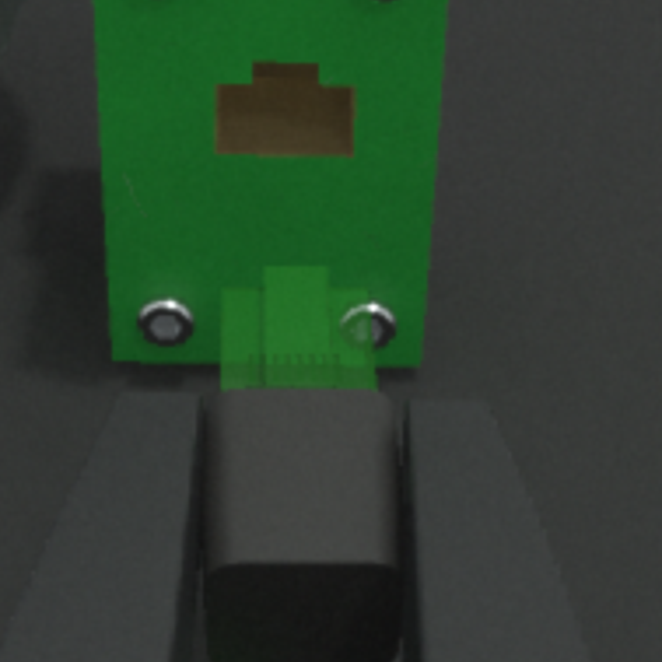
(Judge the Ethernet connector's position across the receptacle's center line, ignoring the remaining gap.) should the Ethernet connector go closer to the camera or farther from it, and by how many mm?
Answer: closer to the camera, 5 mm
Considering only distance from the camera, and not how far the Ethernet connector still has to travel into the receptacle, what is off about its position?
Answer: It is too far from the camera
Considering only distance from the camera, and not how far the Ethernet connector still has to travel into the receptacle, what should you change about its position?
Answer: Move it closer to the camera
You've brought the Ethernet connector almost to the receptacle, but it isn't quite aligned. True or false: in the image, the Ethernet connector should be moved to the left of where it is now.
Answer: True
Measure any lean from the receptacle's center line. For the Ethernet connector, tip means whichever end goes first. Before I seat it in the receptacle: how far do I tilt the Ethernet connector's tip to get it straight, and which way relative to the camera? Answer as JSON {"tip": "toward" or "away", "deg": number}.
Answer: {"tip": "away", "deg": 2.3}
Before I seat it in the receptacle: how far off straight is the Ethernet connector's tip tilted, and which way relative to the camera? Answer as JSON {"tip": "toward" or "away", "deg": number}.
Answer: {"tip": "toward", "deg": 2.3}
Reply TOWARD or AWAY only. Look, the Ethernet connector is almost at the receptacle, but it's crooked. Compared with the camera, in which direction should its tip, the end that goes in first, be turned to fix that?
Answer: AWAY
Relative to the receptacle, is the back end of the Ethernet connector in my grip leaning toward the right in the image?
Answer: Yes
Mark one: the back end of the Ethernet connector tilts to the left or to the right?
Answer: right
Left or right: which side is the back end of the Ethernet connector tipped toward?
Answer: Right
